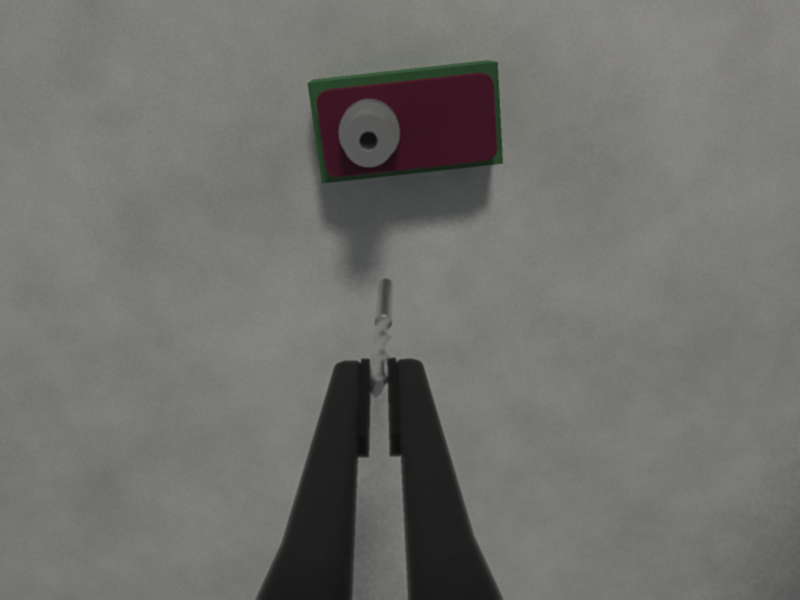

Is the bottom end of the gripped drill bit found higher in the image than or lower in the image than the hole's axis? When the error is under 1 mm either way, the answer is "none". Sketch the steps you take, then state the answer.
Leading end at [386, 285], hole at [368, 141]
Gap along the axis ≈ 8.6 mm
Pushed straight in, it lands at [385, 275]
Its miss has a component of 134.8 px down in the image
Scale that way ≈ 3.32 px/mm
Offset = 134.8 / 3.32 = 40.6 mm
=> Lower
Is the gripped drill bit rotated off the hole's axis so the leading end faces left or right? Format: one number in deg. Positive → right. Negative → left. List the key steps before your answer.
Leading end at [386, 285]
50 mm back along its center line: [380, 357]
If it were straight, that would be at [388, 357]
The difference has a component of 7.8 px left
At about 4.39 px/mm, that's 7.8 / 4.39 = 1.8 mm
Its rear end leans asin(1.8 / 50) = 2° that way, so its leading end points right
=> 2
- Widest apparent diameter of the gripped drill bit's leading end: 12 px
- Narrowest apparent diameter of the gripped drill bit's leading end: 11 px
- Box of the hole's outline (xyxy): [359, 132, 377, 150]
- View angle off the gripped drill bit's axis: 19°
